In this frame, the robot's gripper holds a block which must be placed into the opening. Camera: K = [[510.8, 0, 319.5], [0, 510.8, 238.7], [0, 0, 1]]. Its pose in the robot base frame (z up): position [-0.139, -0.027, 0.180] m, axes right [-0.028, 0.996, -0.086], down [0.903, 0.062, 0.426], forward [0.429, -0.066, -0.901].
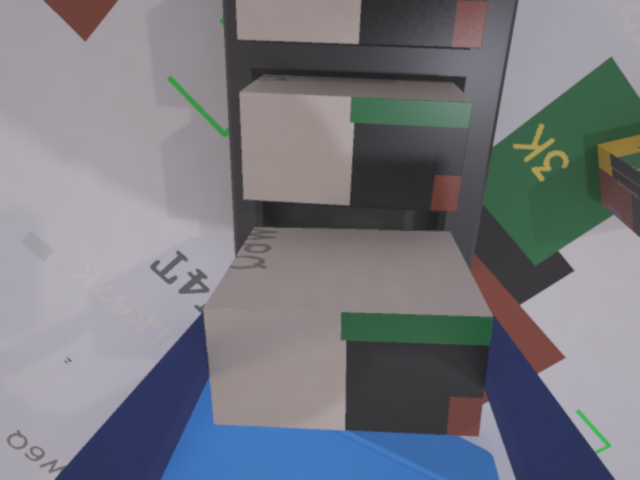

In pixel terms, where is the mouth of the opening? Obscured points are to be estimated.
(347,249)
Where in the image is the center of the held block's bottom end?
(350,273)
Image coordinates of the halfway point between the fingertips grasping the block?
(348,314)
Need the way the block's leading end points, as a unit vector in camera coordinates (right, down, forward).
[0.08, -0.33, 0.94]
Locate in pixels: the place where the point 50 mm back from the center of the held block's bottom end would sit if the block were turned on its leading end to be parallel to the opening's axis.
(342,388)
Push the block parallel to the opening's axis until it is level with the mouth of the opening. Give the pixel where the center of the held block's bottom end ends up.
(351,246)
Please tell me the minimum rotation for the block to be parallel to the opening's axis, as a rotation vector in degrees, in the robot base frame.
[0, 6, 0]
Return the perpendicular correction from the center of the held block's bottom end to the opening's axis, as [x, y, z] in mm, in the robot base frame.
[1.4, -1.5, 0.0]
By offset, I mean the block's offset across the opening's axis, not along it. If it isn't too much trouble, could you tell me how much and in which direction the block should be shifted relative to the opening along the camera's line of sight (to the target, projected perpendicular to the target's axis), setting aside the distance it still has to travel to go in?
1 mm away from the camera
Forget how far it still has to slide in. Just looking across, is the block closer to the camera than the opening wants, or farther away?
closer
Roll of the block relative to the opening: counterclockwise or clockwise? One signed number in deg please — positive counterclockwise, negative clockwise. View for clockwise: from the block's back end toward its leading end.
2.4
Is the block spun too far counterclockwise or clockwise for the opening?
Counterclockwise
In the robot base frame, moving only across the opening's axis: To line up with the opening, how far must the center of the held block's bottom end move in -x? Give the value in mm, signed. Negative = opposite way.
-1
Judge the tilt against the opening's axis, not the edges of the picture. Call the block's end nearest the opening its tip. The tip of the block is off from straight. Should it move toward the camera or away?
toward
